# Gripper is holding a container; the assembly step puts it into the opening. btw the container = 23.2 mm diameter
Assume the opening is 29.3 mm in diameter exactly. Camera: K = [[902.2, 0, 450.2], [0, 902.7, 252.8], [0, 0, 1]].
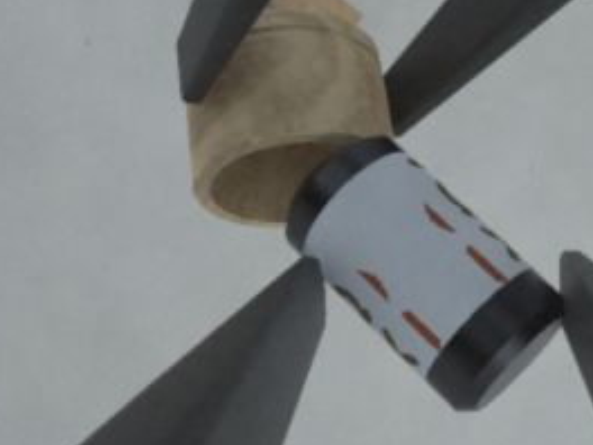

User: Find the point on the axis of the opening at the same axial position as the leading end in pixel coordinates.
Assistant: (302, 215)

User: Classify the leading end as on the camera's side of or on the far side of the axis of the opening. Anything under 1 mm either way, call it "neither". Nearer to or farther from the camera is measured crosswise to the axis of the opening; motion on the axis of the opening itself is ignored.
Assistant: Camera's side

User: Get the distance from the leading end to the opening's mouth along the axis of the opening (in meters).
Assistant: 0.006 m

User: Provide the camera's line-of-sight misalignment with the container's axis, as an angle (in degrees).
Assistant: 67°

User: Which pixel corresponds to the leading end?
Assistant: (333, 185)

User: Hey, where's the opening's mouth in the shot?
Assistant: (298, 185)

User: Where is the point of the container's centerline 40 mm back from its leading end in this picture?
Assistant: (516, 360)

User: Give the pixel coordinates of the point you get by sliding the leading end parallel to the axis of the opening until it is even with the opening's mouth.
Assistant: (329, 153)

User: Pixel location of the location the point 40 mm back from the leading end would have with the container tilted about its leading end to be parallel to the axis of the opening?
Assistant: (369, 434)

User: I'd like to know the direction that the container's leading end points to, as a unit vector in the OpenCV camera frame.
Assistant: [-0.70, -0.66, 0.25]

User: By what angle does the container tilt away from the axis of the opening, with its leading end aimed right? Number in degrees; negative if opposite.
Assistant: -35

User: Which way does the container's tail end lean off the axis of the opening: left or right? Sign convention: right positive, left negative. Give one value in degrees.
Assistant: 35
